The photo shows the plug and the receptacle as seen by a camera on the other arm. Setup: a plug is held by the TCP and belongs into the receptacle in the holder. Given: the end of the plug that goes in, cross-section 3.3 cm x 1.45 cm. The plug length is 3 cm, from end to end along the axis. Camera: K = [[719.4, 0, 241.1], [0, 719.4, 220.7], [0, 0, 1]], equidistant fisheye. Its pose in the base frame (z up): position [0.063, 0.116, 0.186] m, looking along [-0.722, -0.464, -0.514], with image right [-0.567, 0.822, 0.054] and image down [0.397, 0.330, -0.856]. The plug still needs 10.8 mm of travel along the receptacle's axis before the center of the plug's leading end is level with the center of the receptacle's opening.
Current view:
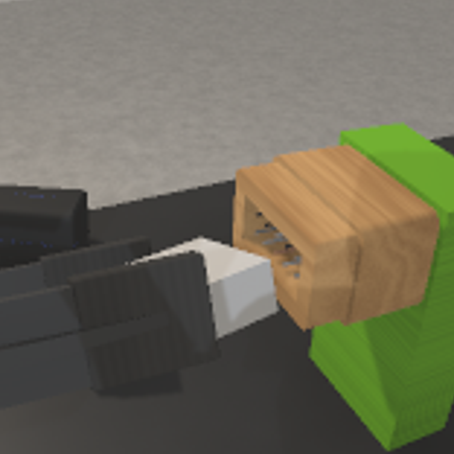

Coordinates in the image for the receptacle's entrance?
[269, 245]
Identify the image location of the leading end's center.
[238, 272]
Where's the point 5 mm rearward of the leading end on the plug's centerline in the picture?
[223, 278]
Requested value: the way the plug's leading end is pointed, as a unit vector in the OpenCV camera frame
[0.80, -0.29, 0.52]
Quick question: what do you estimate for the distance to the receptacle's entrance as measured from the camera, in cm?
20.2 cm
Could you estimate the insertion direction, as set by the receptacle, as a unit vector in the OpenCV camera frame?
[0.90, -0.18, 0.40]
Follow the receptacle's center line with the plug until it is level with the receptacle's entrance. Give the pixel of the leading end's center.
[273, 264]
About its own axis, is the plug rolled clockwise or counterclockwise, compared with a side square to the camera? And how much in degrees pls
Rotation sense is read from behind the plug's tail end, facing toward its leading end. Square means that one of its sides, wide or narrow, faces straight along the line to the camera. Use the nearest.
clockwise, 24 deg
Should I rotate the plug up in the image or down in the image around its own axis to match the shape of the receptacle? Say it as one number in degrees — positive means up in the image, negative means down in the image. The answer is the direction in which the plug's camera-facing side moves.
-18
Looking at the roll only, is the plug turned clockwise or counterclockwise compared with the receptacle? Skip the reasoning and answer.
counterclockwise
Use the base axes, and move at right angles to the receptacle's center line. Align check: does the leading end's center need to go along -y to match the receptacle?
yes
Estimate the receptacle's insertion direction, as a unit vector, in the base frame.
[-0.87, 0.50, 0.00]
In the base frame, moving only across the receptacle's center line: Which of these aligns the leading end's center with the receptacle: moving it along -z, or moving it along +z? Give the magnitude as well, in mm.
+z, 4 mm
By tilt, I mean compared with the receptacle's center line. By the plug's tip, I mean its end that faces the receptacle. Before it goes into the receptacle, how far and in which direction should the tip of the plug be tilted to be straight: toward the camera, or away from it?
8° toward the camera
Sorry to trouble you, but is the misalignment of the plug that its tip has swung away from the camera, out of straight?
Yes
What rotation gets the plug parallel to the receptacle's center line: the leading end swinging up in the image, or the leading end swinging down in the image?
down
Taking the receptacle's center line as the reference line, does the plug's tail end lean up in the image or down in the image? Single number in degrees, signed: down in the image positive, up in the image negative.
8
